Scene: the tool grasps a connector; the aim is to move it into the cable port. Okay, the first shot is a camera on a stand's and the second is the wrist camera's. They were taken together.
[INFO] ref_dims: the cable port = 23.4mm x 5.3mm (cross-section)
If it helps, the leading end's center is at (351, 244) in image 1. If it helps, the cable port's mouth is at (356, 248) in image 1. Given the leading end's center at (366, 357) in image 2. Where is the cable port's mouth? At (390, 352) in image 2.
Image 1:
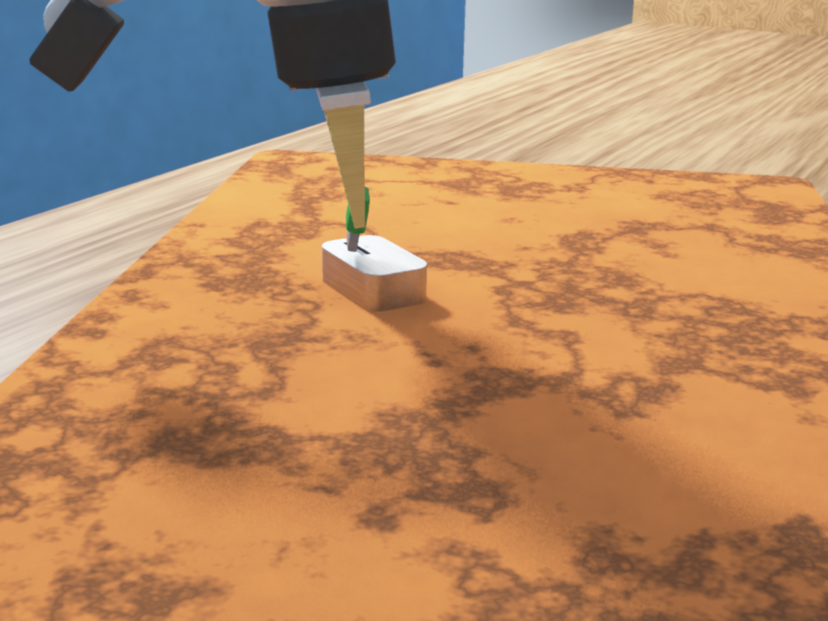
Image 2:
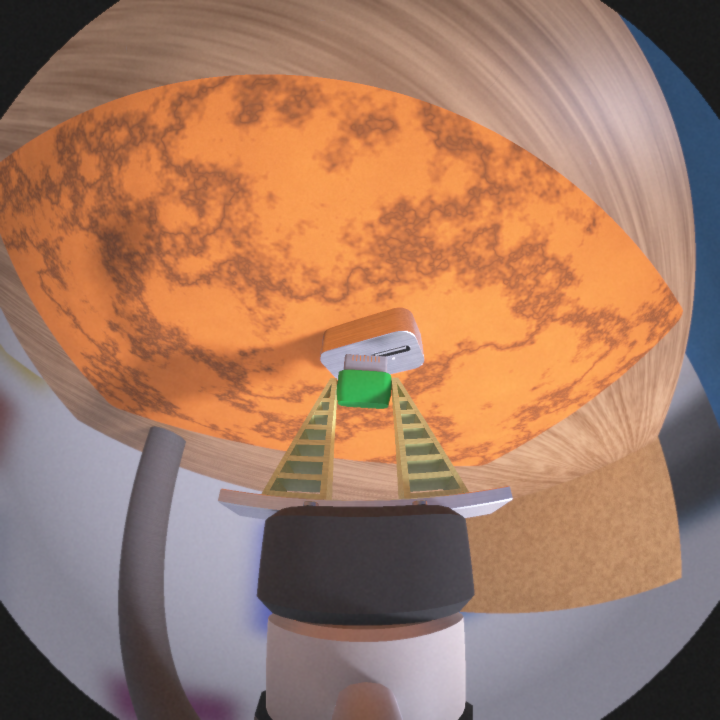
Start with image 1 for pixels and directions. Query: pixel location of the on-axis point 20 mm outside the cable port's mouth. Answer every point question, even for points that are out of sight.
(356, 210)
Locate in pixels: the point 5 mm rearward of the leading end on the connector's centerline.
(353, 234)
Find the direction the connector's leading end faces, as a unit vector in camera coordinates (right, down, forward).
[-0.19, 0.91, 0.36]
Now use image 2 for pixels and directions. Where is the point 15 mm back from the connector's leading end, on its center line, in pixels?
(364, 382)
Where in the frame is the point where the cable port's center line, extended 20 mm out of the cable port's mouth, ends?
(391, 381)
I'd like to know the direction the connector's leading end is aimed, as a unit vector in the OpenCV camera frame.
[0.07, -0.88, 0.47]
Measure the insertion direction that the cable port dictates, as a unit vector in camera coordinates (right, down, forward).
[0.03, -0.79, 0.61]
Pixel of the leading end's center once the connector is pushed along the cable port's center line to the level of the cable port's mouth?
(366, 347)
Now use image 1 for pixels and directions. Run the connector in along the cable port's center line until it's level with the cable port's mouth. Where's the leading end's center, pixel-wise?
(351, 256)
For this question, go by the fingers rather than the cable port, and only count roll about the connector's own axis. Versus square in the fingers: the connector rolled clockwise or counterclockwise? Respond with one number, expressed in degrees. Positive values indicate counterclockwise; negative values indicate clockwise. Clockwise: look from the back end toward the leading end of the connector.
-2
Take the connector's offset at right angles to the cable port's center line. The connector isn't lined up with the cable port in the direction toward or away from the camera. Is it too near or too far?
Too near
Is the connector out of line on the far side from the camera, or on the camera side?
On the camera side, 14.0 mm.
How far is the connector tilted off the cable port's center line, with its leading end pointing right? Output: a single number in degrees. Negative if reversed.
-10
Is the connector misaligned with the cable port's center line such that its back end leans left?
No
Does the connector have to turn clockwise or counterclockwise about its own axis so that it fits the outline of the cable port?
Counterclockwise
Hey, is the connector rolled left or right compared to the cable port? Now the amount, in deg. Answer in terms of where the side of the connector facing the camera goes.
26° left
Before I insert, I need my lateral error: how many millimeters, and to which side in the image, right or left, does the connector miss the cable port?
2.8 mm, left
